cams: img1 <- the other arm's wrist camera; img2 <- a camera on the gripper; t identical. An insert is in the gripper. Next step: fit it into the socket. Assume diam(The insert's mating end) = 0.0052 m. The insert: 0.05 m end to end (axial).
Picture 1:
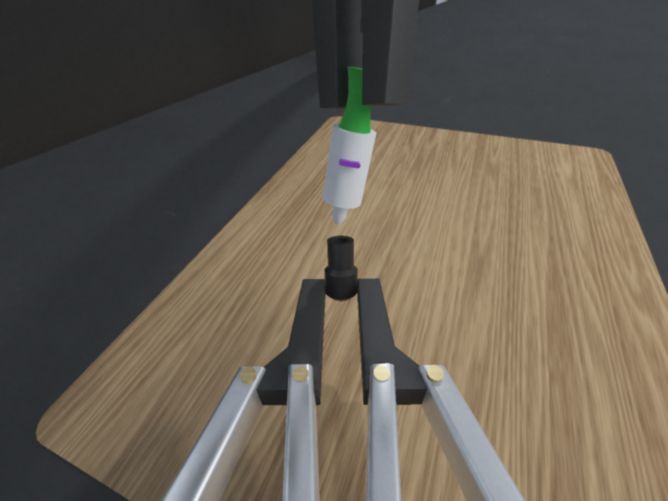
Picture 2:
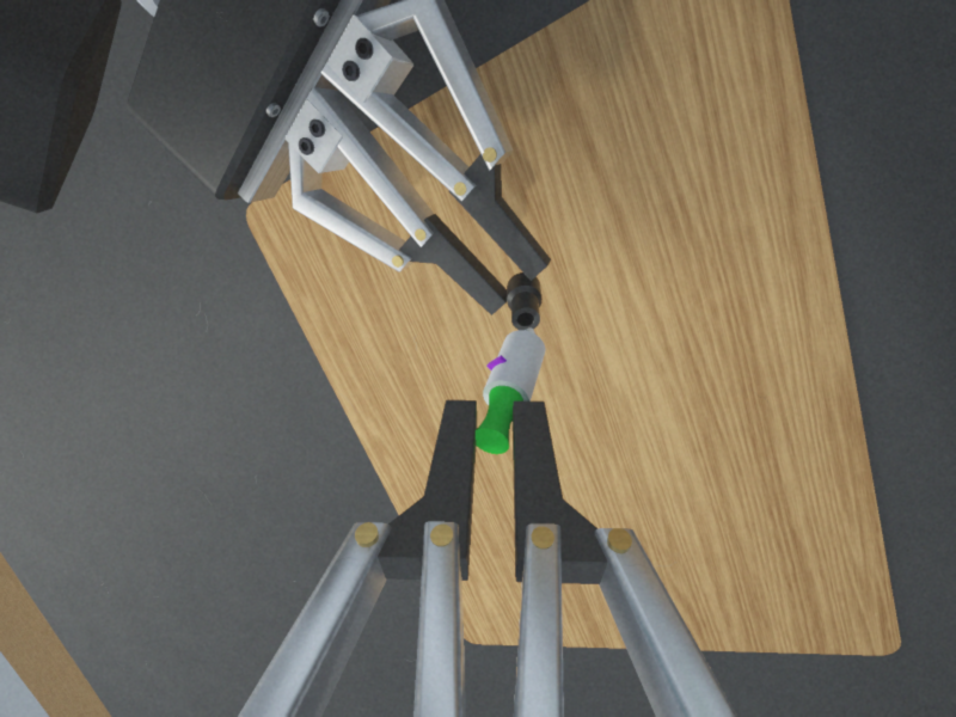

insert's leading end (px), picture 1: (337, 223)
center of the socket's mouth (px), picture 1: (340, 240)
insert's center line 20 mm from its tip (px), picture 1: (346, 171)
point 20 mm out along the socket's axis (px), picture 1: (339, 187)
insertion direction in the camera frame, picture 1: [0.02, 0.92, 0.38]
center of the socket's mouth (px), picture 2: (525, 319)
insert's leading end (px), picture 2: (530, 330)
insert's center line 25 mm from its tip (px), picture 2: (513, 378)
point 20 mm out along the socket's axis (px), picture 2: (528, 355)
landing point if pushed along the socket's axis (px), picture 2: (529, 319)
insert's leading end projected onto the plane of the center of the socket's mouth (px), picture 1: (337, 239)

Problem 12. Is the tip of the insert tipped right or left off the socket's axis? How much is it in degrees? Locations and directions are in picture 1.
left, 10.2 degrees

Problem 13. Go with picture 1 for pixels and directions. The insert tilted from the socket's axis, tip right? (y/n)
no

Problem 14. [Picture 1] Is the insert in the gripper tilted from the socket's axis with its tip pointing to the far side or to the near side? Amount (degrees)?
far side, 10.7 degrees

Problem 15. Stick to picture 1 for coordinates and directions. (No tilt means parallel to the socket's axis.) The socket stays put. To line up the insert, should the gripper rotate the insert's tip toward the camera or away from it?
Rotate the tip 10.7° toward the camera.

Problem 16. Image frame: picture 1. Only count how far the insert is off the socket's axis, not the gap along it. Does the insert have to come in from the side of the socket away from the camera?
Yes

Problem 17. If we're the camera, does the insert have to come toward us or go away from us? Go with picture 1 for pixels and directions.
toward us

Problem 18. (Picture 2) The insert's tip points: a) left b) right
b
